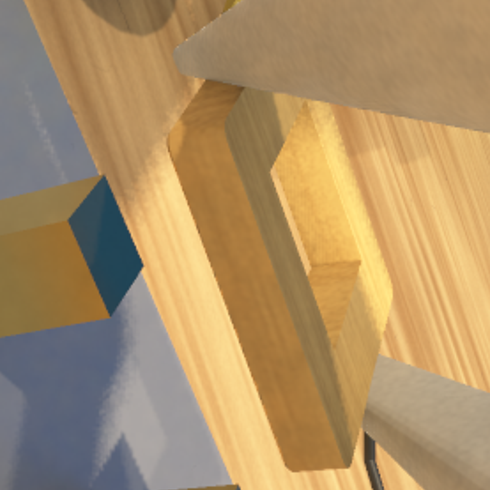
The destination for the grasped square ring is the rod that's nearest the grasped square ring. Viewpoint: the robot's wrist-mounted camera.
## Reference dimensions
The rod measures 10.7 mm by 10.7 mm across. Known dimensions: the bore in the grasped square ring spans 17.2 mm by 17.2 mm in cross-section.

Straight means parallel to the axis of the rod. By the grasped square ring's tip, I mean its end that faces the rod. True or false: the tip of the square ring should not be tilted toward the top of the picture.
True
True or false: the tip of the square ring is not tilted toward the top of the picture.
False
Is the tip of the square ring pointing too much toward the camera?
Yes
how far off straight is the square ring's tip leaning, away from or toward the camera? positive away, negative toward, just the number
-3°
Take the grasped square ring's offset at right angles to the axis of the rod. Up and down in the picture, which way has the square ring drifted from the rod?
Down
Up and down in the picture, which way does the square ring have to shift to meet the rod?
Up
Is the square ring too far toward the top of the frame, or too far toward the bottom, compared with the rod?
Too far toward the bottom
